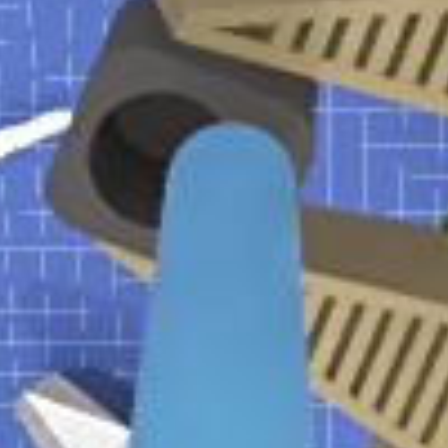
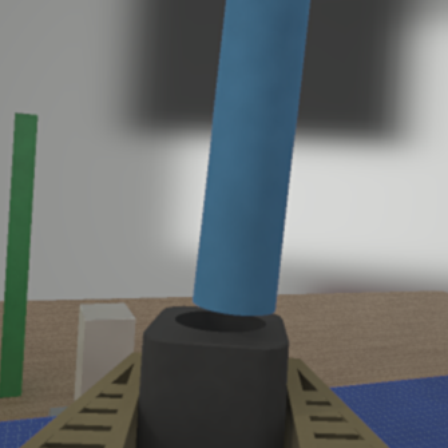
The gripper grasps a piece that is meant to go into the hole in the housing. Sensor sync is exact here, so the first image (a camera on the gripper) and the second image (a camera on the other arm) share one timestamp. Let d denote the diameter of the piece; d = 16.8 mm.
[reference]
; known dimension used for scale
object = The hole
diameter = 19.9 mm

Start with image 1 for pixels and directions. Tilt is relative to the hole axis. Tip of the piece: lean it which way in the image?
Right
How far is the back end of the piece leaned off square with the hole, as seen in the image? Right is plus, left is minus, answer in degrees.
2°
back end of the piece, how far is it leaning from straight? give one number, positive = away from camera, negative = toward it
-3°
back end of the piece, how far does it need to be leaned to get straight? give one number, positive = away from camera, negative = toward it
+3°
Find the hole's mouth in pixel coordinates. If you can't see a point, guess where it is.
[161, 161]
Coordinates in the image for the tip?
[231, 184]
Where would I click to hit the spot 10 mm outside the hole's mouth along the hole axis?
[154, 189]
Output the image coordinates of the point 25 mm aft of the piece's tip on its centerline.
[228, 256]
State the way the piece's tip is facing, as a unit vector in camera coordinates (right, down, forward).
[-0.01, -0.26, 0.97]
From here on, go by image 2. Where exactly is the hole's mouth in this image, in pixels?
[220, 320]
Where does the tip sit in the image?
[233, 304]
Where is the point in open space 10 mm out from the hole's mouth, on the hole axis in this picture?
[223, 274]
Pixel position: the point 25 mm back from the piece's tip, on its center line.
[247, 180]
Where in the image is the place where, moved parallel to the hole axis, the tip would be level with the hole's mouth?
[232, 332]
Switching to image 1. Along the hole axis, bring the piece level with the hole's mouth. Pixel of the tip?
[233, 168]
